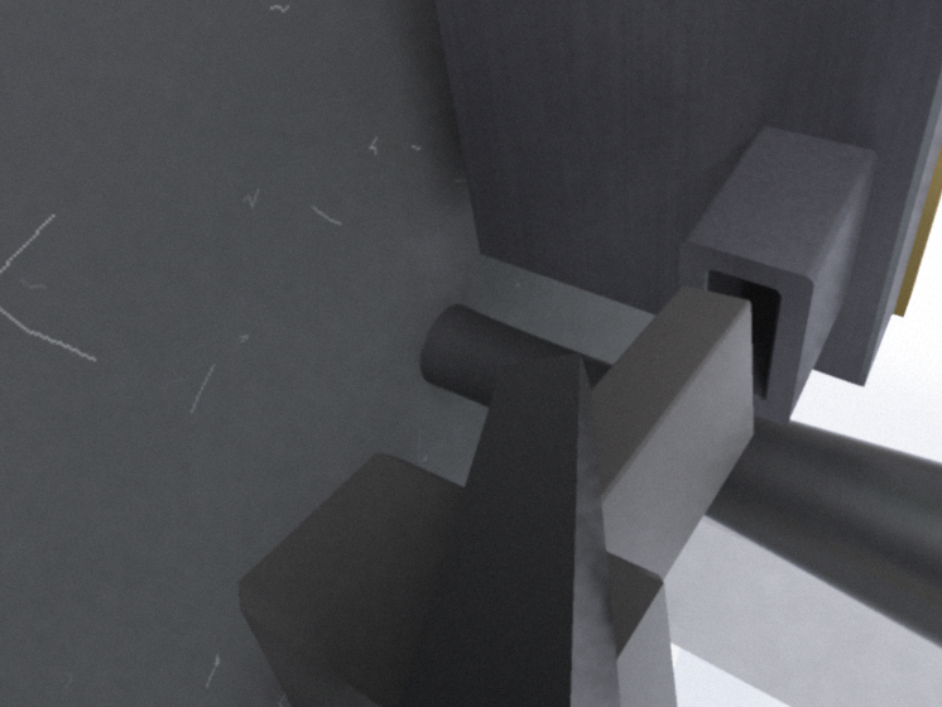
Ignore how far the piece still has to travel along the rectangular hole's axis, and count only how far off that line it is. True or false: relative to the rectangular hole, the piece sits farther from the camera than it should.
False
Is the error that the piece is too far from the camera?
No
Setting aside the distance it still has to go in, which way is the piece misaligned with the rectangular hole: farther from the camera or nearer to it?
Nearer
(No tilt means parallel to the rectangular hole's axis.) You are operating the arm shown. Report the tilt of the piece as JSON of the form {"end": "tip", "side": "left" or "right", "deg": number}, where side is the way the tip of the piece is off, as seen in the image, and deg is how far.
{"end": "tip", "side": "right", "deg": 5}
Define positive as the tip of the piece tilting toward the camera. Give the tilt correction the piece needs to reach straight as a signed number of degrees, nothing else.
6
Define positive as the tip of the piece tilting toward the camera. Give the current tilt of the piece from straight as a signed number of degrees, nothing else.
-6
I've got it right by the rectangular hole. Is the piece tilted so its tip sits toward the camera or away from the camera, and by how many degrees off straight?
Tip away from the camera, 6°
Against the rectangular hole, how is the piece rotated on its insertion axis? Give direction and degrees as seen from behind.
Anticlockwise 9°
